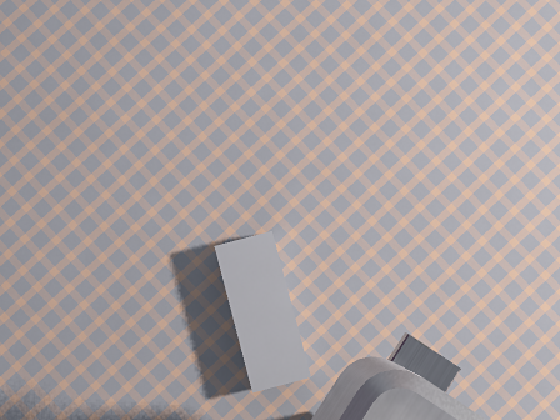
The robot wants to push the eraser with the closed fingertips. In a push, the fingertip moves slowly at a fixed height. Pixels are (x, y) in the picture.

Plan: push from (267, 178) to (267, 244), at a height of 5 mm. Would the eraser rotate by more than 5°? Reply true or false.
false
